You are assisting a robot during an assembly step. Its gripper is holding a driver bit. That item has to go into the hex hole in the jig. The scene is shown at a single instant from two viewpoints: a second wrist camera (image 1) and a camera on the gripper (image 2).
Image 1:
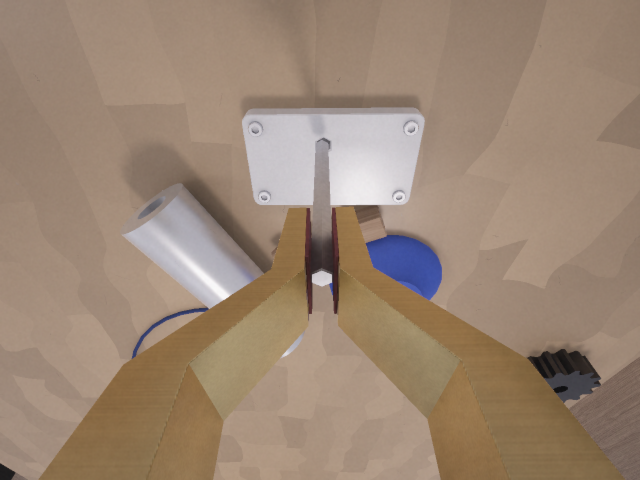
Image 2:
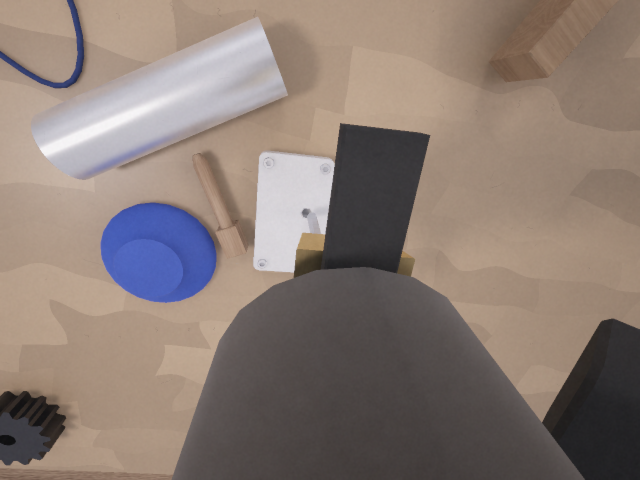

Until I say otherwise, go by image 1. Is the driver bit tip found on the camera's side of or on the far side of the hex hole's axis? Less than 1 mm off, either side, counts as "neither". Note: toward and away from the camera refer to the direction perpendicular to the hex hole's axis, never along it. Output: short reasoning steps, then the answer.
Image 1: tip at [321, 146], hex hole at [323, 145]
Image 2: tip at [311, 216], hex hole at [306, 213]
Let g be the gap along the axis, d the offset away from image 1's camera, and s the offset to the right in image 1
s ≈ -0.7 mm
In image 1 it looks 0.3 mm out along the axis: 0.38 g + 0.92 d + 0.01 s = 0.3
In image 2 it looks 2.2 mm out along the axis: 0.32 g - 0.27 d + 0.91 s = 2.2
Solving: g = 6.8 mm, d = -2.5 mm
Answer: Camera's side
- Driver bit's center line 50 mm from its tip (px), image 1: [321, 218]
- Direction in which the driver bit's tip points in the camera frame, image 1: [0.01, -0.62, 0.78]
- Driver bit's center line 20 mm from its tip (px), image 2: [314, 228]
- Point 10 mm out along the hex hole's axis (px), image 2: [307, 219]
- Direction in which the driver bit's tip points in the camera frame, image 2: [-0.09, -0.38, 0.92]
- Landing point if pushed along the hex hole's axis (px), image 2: [310, 212]
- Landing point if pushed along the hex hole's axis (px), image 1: [321, 140]

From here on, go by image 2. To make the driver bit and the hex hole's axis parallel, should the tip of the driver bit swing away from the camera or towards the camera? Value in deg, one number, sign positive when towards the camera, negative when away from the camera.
0

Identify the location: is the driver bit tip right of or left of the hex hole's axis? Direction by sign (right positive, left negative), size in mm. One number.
+2.5
